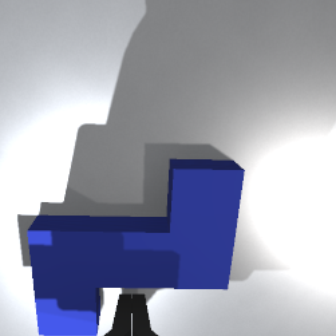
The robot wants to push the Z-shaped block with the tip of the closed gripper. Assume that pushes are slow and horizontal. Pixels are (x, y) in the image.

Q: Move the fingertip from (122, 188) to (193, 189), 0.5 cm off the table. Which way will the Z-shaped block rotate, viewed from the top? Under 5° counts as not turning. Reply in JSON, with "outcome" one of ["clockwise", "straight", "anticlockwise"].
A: {"outcome": "clockwise"}
